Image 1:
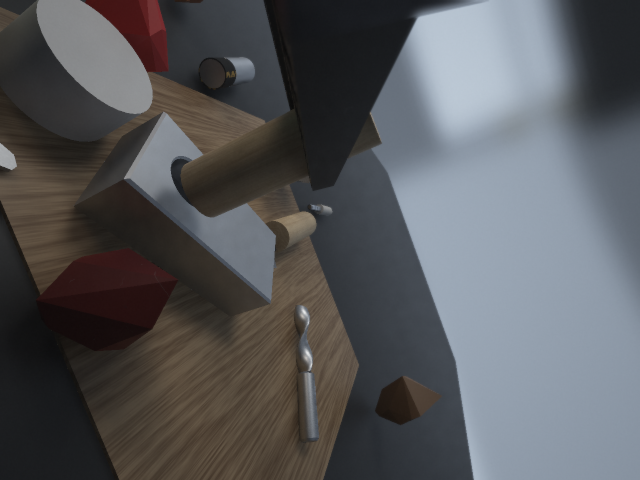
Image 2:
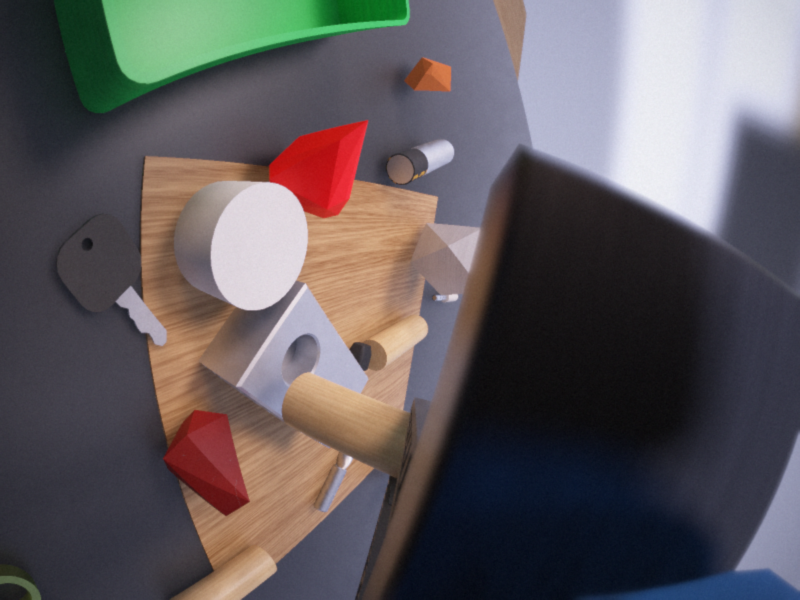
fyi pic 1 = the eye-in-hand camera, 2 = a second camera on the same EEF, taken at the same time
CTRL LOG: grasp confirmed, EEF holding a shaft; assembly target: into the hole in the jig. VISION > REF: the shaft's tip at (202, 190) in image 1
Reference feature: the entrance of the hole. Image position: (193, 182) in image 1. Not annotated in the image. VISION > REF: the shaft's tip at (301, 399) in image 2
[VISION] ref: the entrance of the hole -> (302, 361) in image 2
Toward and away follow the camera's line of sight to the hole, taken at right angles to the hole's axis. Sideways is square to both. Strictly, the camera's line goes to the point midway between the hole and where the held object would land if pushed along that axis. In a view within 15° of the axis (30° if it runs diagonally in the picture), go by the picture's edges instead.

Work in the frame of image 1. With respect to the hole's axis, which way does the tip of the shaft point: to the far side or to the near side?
near side
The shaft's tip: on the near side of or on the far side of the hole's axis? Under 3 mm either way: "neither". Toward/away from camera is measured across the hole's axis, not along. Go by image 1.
near side
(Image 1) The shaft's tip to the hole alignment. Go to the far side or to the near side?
far side
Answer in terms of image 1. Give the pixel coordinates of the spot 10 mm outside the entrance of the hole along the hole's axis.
(211, 173)
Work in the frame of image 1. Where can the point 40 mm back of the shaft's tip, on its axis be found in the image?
(291, 148)
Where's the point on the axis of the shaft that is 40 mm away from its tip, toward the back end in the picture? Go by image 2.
(391, 440)
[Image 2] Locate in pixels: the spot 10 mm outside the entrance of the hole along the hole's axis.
(319, 369)
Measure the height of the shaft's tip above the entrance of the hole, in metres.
0.0118 m
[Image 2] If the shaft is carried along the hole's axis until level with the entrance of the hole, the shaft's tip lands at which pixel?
(280, 388)
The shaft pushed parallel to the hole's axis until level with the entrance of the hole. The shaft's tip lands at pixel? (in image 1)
(179, 201)
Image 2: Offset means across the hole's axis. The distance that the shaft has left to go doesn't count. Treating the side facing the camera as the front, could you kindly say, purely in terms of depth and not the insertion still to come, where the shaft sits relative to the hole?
In front of it
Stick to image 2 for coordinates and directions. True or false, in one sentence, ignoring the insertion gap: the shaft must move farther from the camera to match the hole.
True, it must move farther from the camera.
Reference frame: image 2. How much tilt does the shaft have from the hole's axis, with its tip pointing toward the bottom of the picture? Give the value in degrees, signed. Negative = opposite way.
+1
